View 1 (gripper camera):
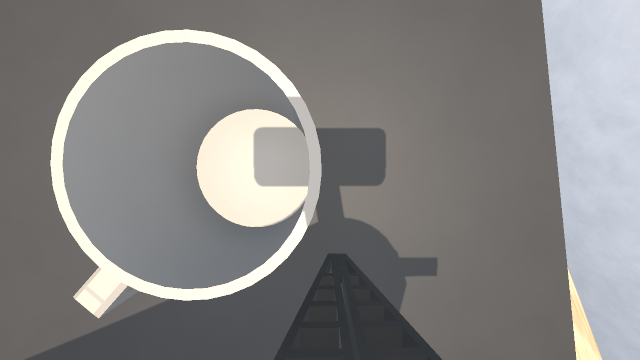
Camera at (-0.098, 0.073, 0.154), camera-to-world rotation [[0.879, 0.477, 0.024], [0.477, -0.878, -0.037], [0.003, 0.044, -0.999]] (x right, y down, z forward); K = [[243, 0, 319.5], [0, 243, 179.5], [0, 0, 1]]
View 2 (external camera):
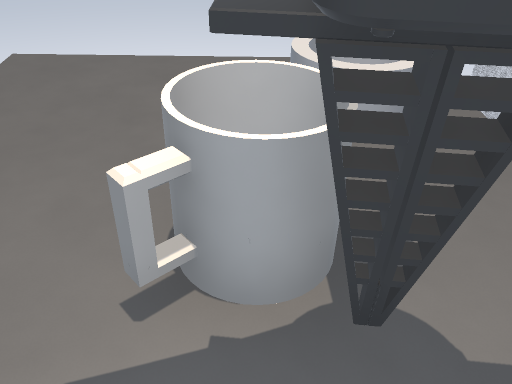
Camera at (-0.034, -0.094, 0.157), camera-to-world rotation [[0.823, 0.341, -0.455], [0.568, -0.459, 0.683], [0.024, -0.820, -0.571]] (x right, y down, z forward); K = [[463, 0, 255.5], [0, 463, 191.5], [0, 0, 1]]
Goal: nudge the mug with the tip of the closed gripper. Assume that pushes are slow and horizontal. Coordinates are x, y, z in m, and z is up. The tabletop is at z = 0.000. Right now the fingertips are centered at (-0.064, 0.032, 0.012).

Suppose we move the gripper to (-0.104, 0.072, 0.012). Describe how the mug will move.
It slides, and turns counterclockwise by about 25° (seen from above).

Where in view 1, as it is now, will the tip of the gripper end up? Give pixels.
(309, 166)

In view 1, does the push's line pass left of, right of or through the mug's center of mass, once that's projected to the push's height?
Right of it

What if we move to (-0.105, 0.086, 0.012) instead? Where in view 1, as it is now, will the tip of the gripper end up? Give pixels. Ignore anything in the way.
(318, 143)
